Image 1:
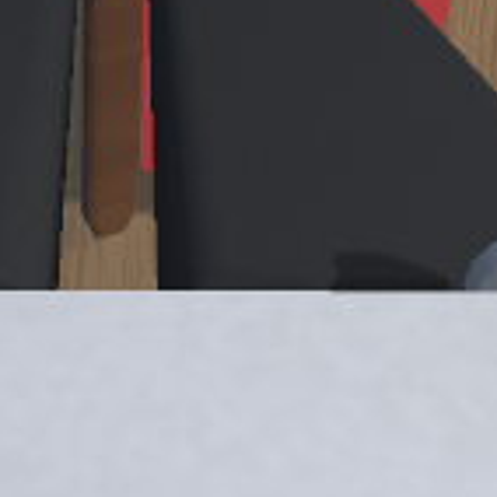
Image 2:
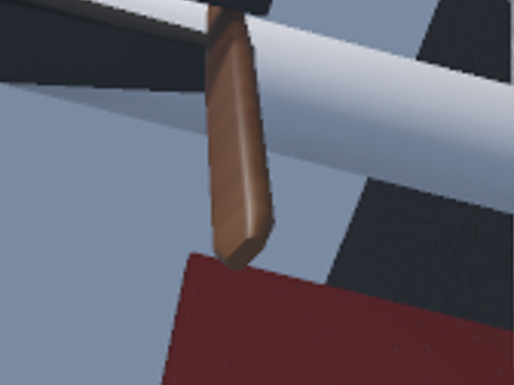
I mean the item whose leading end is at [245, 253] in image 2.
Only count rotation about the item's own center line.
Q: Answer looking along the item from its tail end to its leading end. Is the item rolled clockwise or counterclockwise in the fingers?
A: counterclockwise
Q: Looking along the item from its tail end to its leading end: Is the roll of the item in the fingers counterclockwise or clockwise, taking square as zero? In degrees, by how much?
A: counterclockwise, 26°
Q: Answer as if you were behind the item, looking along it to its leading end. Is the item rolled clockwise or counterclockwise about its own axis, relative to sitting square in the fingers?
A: counterclockwise
